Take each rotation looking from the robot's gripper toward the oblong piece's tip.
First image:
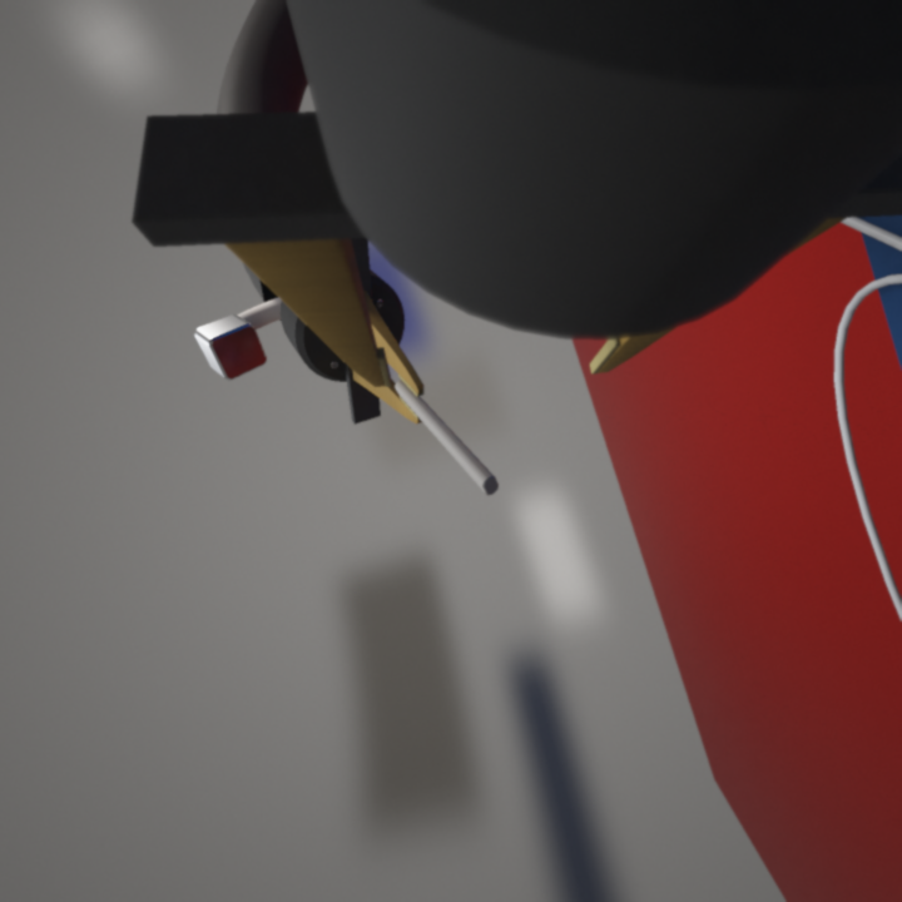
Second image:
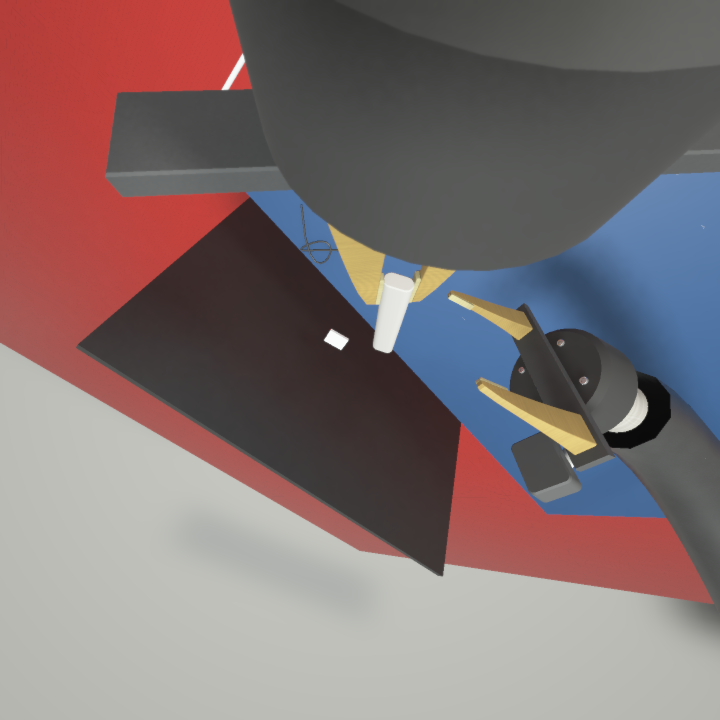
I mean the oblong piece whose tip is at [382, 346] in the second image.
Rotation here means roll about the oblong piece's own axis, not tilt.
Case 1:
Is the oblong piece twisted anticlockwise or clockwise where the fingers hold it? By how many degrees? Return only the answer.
24 degrees clockwise

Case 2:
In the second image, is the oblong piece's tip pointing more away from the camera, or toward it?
away
